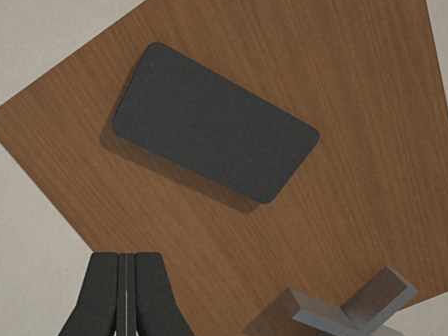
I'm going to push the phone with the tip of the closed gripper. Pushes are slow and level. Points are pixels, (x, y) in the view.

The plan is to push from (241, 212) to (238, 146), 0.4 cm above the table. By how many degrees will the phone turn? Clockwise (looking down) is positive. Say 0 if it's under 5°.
-25
